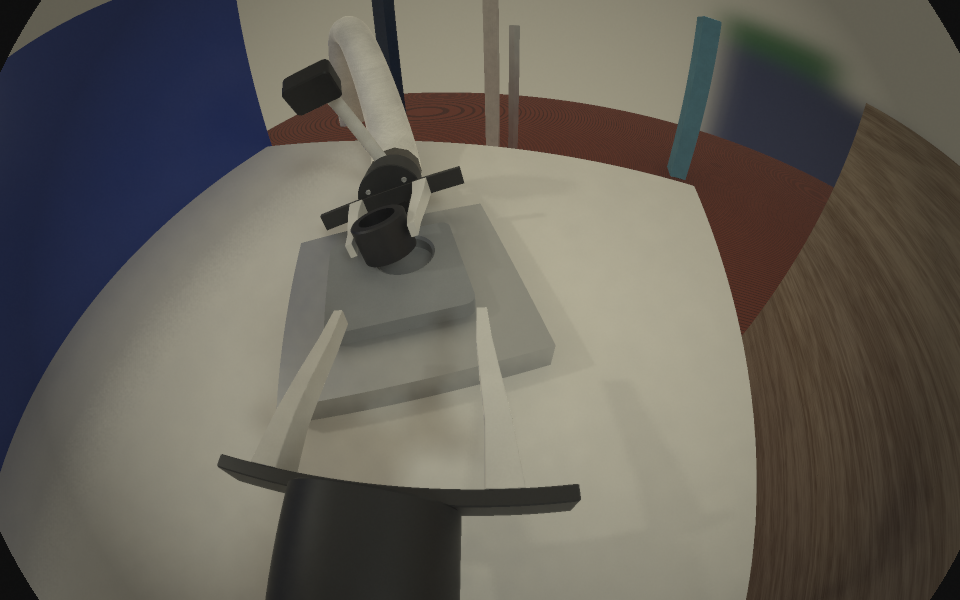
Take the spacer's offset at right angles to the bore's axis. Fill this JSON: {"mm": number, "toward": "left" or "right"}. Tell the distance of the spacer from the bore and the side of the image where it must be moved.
{"mm": 9, "toward": "right"}
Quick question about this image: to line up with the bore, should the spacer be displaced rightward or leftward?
It should be displaced rightward.
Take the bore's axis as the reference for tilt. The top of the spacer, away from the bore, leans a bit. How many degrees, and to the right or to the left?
8° to the left
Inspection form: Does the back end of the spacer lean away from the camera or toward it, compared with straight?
The back end leans 11° away from the camera.
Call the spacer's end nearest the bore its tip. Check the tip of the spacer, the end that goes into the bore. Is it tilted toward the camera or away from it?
Toward the camera
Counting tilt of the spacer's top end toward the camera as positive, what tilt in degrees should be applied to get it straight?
11°
